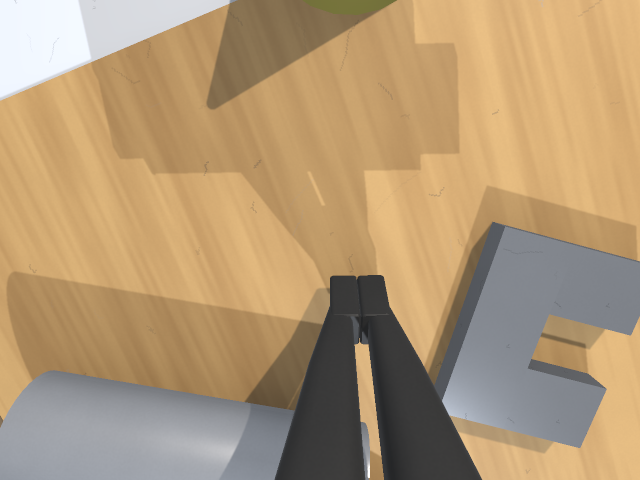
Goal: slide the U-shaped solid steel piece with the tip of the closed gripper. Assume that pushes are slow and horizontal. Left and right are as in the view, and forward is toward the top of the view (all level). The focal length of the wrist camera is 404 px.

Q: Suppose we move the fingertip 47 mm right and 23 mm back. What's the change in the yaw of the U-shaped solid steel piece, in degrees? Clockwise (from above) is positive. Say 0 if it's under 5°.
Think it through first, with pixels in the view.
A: The push goes from (356, 289) to (482, 348).
In the view, it goes mostly right.
The center of mass is at (530, 335).
The push's line passes below the center of mass.
Pushing right, below the center of mass, turns it counterclockwise.
Answer: -21
